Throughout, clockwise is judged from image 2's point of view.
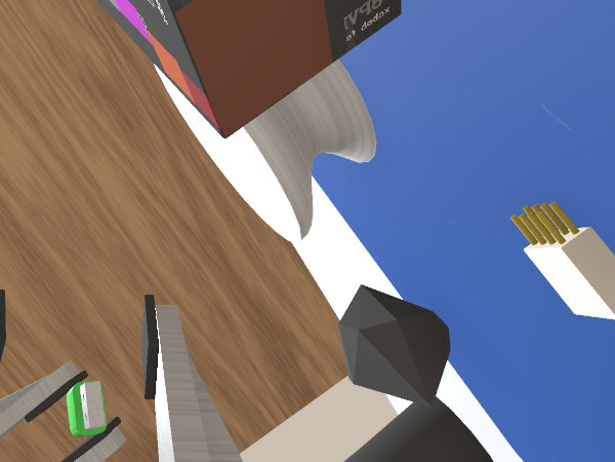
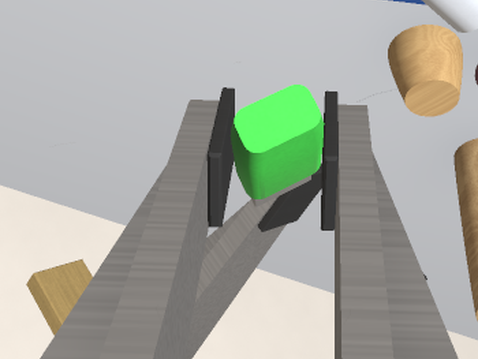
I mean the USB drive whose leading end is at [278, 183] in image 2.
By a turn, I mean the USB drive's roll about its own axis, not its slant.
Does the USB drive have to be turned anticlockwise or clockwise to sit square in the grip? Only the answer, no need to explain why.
clockwise
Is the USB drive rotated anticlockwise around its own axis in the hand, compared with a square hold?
yes
